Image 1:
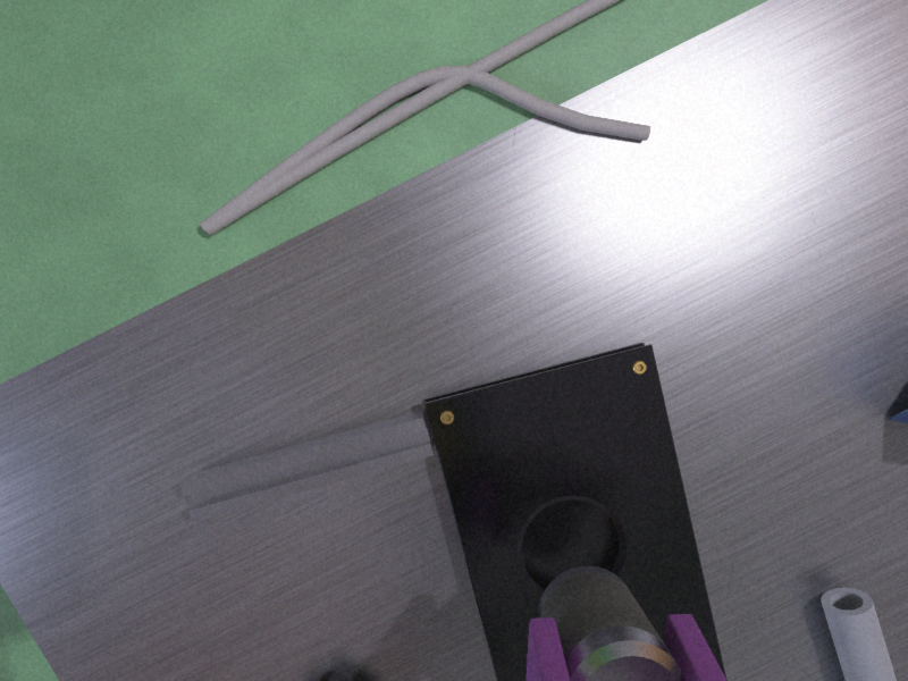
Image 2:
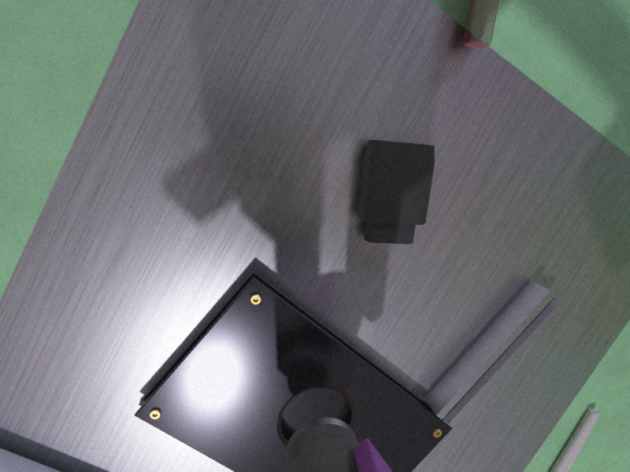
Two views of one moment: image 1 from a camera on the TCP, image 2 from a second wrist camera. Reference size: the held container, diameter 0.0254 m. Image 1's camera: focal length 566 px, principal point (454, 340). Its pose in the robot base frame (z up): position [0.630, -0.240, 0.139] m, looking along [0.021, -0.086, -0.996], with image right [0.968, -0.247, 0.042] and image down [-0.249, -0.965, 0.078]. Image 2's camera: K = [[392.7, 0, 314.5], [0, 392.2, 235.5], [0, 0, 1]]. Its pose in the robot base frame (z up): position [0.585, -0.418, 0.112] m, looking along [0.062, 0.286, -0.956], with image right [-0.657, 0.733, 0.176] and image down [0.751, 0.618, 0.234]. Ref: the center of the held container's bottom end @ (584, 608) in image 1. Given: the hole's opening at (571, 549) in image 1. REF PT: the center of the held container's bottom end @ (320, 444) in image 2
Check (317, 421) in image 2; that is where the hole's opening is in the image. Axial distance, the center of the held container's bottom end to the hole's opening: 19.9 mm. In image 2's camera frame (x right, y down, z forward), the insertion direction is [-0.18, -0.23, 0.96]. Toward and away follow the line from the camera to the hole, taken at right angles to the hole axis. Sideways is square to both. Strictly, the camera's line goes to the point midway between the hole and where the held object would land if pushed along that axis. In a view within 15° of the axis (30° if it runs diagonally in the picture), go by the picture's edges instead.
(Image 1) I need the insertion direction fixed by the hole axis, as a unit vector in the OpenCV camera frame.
[-0.04, -0.08, 1.00]
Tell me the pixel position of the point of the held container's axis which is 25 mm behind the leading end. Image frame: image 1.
(613, 670)
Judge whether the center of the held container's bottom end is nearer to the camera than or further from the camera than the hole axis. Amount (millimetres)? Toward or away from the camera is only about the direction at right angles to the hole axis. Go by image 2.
Nearer, 7.0 mm
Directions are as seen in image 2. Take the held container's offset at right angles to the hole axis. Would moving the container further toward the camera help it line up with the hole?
No
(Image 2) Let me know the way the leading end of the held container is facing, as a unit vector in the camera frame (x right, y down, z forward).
[-0.18, -0.22, 0.96]
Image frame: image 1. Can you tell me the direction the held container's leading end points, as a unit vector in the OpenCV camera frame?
[-0.03, -0.08, 1.00]
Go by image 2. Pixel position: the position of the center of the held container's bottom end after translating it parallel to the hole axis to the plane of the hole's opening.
(311, 408)
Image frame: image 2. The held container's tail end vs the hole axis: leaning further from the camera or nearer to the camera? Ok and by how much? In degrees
0°
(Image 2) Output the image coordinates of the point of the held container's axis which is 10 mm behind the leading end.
(326, 466)
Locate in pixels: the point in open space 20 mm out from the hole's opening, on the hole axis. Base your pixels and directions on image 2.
(327, 459)
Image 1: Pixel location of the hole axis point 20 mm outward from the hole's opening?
(590, 583)
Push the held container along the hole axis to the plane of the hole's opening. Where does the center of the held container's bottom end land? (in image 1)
(566, 572)
